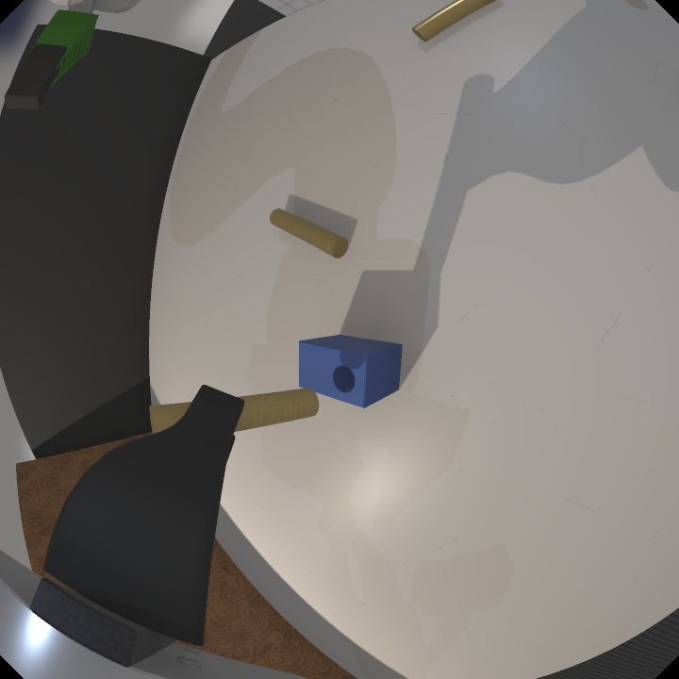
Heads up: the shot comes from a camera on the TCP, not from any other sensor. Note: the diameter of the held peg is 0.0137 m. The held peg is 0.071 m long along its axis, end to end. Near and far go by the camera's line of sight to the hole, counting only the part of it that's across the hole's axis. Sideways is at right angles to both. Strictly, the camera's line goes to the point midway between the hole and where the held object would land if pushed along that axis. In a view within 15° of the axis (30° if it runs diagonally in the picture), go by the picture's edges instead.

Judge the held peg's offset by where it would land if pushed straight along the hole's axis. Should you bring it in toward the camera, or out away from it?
In toward the camera

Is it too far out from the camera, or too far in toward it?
Too far out from the camera, 8.7 mm.

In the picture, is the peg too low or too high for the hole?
It's too low in the picture.

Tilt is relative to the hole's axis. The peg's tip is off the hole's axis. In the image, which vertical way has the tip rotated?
Down

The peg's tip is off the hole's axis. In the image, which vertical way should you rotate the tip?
Up

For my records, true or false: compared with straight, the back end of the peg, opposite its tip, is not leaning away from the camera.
False

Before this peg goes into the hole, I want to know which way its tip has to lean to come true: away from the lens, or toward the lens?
Away from the lens
